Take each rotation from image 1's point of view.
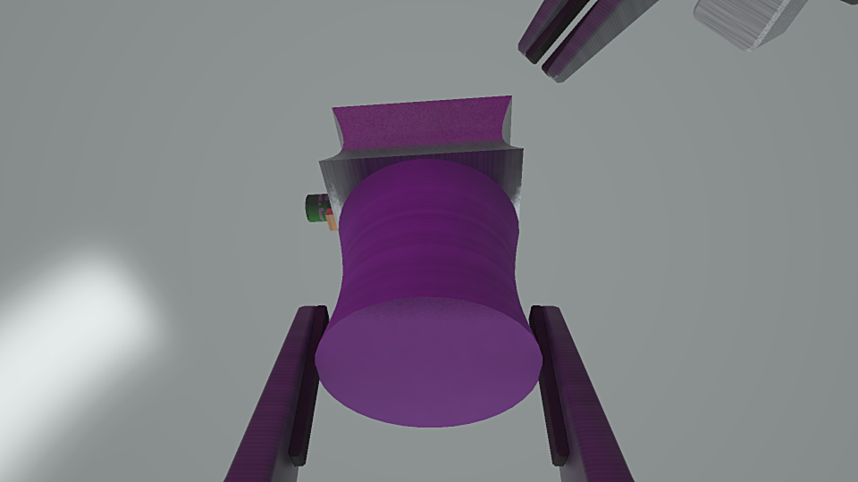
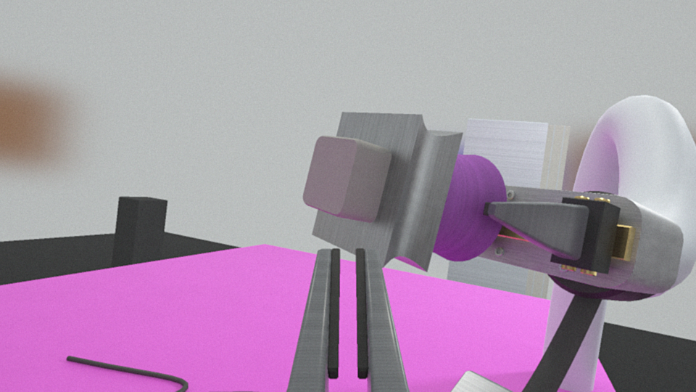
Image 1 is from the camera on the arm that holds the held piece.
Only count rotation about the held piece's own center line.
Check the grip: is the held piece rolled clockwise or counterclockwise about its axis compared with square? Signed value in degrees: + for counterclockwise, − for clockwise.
4
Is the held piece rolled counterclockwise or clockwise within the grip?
counterclockwise
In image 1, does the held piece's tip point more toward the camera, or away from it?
away
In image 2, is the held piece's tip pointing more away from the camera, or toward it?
toward
